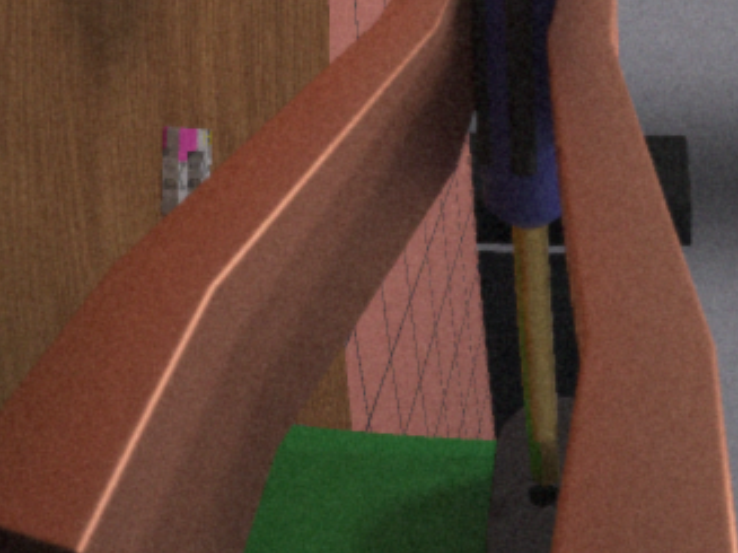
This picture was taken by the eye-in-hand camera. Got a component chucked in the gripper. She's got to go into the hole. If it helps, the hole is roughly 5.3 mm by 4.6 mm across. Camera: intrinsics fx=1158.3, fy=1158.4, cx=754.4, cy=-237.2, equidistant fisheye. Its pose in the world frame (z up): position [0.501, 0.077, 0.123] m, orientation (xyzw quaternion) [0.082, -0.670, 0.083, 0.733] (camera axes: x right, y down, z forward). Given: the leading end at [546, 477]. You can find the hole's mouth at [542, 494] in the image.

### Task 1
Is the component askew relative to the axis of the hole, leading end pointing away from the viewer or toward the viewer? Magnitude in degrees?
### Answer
8° toward
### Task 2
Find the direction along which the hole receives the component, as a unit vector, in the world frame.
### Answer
[-0.54, 0.84, 0.00]
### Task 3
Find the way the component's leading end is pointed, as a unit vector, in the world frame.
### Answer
[-0.40, 0.91, -0.02]
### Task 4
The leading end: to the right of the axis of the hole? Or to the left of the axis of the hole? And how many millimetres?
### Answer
0.9 mm right
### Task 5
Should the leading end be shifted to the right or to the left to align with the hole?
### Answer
Left
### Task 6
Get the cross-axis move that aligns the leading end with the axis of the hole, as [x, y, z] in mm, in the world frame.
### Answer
[0.1, 0.1, -0.9]
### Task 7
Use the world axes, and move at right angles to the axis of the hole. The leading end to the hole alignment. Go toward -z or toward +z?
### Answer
-z
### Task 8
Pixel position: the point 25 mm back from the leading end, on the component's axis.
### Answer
[537, 356]
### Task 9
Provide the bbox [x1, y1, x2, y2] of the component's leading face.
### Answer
[532, 467, 559, 487]
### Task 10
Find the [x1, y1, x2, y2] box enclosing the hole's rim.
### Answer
[527, 482, 558, 507]
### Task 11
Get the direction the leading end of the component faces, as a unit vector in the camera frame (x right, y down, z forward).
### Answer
[-0.04, 0.98, 0.18]
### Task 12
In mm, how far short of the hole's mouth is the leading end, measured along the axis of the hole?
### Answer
4.7 mm
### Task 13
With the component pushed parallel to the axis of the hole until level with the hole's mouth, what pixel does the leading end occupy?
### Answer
[548, 494]
